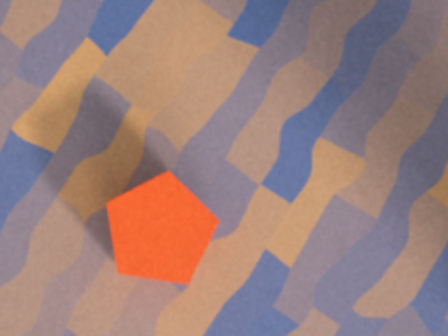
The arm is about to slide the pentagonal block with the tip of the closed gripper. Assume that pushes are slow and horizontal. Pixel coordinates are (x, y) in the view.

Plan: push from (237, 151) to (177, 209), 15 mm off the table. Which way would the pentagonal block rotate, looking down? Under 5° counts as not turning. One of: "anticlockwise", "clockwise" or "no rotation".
no rotation
